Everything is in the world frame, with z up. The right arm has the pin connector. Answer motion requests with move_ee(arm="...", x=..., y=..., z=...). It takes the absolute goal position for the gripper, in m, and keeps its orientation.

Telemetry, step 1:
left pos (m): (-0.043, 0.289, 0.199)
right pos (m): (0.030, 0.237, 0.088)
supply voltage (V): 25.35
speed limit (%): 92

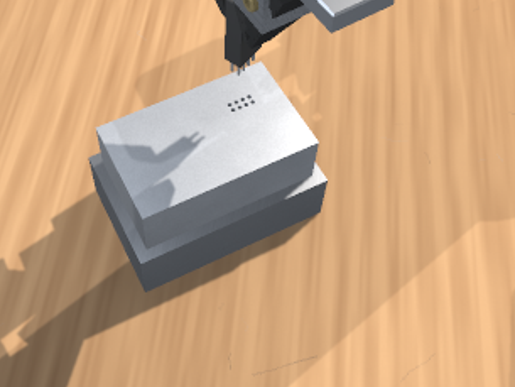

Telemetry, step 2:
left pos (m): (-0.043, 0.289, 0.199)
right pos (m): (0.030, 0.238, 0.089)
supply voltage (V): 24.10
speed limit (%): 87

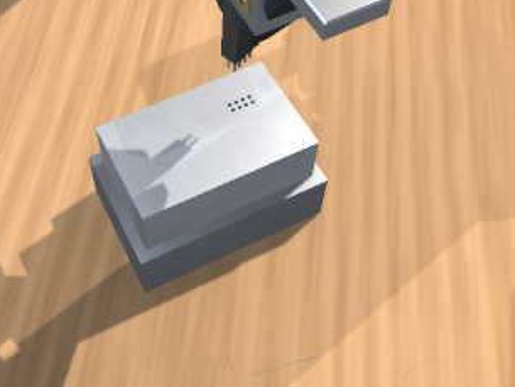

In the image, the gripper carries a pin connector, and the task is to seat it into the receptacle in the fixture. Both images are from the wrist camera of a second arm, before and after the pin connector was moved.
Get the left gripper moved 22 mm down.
move_ee(arm="left", x=-0.043, y=0.289, z=0.177)
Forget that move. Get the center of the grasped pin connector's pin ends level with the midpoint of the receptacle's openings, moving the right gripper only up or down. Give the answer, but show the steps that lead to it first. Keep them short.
Now at (0.030, 0.238, 0.089)
Move by (0.000, 0.000, -0.026)
x: 0.030 + 0.000 = 0.030
y: 0.238 + 0.000 = 0.238
z: 0.089 - 0.026 = 0.063
=> move_ee(arm="right", x=0.030, y=0.238, z=0.063)
